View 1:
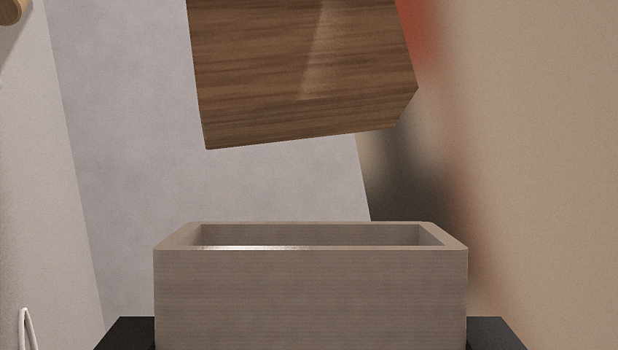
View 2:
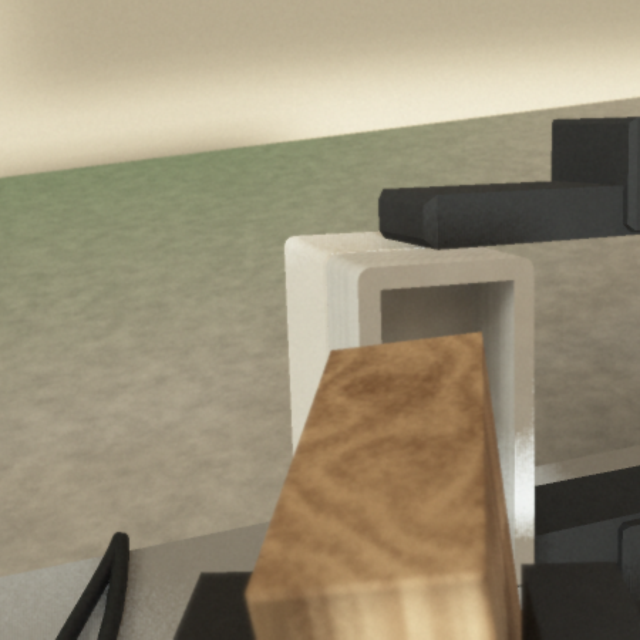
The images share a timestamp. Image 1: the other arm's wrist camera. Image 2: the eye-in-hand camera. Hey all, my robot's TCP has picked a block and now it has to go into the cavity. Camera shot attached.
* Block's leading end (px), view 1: [307, 121]
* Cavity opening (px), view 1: [310, 233]
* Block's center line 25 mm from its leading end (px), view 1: [286, 14]
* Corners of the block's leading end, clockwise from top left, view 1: [202, 113], [416, 91], [392, 128], [208, 150]
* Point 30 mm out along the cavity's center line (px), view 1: [310, 61]
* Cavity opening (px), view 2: [450, 434]
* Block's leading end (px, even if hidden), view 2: [432, 494]
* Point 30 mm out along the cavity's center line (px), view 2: [548, 507]
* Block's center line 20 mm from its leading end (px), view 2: [423, 598]
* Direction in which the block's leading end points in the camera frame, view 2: [0.05, -0.34, 0.94]
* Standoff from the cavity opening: 19.9 mm
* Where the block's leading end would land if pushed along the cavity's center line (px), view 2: [381, 446]
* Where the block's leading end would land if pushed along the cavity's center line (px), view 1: [307, 223]

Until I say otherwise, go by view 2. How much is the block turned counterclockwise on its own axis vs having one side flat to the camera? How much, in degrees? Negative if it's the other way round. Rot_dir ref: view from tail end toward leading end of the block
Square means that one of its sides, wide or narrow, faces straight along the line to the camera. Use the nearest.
12

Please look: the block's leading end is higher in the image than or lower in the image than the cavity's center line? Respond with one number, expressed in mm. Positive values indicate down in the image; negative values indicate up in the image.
0.7

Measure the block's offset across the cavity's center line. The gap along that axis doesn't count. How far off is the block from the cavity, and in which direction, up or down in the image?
0.7 mm down

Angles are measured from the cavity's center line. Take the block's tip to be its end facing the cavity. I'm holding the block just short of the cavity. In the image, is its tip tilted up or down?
Up

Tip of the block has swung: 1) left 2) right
2

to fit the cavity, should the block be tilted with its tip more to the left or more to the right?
left

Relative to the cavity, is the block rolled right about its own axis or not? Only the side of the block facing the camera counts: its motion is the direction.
No

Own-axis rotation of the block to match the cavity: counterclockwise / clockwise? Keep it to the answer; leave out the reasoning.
Clockwise

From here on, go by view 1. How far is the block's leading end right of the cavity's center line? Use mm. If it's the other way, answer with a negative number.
-0.5

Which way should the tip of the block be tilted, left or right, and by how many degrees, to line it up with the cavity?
Left, 10 degrees

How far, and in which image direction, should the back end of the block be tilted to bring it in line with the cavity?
10° to the right

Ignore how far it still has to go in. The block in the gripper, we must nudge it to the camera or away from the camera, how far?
To the camera, 10.3 mm.

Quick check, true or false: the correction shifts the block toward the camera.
True
